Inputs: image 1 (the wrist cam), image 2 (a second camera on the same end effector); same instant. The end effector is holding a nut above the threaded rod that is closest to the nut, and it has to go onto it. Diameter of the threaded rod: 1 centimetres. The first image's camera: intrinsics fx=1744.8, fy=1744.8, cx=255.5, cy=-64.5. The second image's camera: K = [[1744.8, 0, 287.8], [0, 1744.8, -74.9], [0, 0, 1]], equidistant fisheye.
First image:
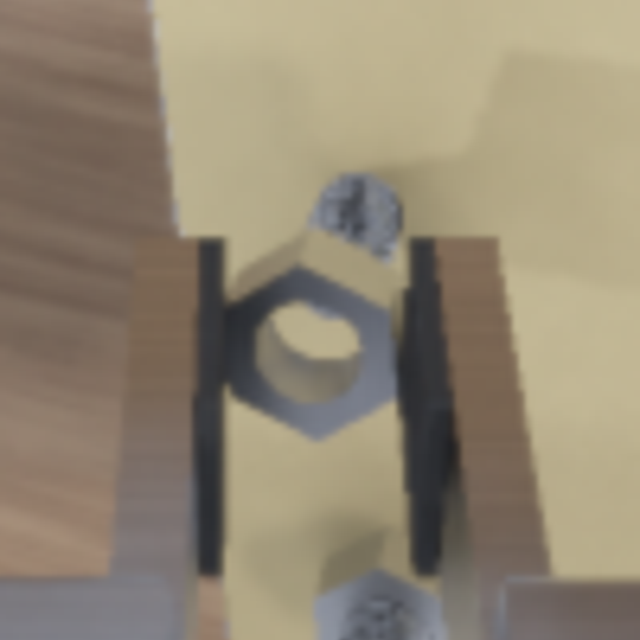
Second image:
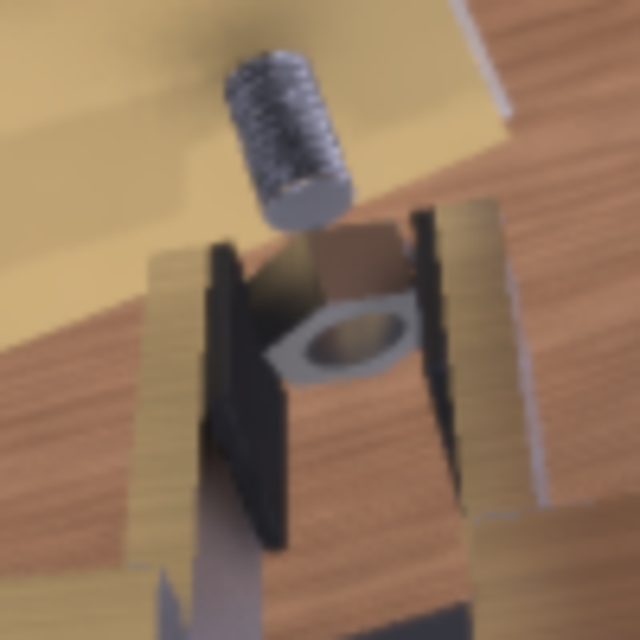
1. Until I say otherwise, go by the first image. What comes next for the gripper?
It's lined up and straight, so push it straight on.
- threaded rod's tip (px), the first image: (335, 279)
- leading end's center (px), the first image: (323, 312)
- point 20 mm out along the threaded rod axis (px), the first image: (299, 377)
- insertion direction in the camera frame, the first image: [0.21, -0.26, 0.94]
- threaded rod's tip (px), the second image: (310, 208)
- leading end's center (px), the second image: (330, 267)
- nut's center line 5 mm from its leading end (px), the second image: (345, 310)
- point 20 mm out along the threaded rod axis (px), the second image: (368, 379)
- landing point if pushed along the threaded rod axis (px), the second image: (310, 208)
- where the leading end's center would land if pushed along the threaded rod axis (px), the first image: (335, 279)

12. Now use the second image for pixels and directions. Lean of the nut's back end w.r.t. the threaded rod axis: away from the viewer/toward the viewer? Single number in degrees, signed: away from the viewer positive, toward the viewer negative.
0
